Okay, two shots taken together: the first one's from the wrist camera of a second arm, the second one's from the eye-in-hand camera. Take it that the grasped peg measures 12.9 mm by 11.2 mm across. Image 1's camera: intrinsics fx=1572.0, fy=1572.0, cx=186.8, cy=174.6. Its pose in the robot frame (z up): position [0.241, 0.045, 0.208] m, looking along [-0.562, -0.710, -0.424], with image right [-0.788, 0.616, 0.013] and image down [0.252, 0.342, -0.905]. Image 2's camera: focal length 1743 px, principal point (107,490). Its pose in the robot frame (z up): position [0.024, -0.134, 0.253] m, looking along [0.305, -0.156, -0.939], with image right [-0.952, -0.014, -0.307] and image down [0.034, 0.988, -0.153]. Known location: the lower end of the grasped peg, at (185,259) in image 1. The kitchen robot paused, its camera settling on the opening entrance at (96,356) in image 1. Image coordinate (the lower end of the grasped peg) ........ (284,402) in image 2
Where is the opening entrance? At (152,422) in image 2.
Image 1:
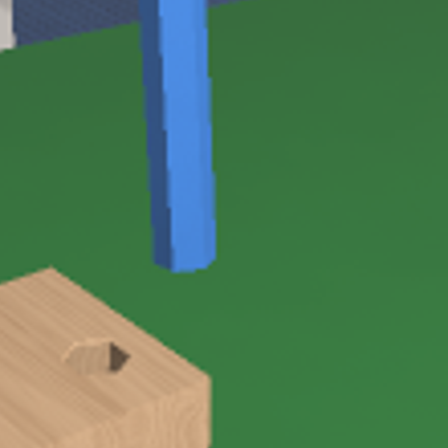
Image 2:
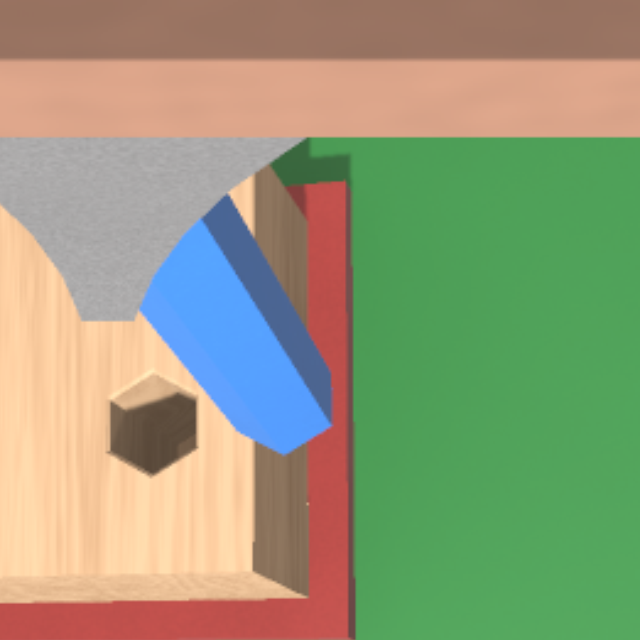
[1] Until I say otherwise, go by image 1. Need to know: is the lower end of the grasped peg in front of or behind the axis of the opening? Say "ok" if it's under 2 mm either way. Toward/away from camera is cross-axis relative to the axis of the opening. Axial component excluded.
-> behind
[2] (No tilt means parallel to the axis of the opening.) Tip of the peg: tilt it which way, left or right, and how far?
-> 3.2° to the left
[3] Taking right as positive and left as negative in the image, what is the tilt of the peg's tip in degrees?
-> 3.2°
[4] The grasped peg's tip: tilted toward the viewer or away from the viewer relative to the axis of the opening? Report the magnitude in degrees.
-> 4.9° toward
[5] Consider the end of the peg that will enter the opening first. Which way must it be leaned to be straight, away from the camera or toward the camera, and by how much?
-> Away from the camera, 4.9°
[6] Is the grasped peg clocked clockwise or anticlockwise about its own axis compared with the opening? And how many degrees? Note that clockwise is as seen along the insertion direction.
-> 0.9° anticlockwise
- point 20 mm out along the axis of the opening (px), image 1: (95,269)
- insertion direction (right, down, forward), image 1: [-0.01, 0.91, 0.42]
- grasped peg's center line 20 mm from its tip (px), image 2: (245,346)
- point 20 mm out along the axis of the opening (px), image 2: (104,390)
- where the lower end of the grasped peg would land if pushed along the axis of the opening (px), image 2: (311,428)
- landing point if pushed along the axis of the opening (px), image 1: (184,328)
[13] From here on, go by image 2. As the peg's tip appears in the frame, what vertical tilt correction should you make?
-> Tip tilted up
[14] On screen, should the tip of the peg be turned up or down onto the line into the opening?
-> up
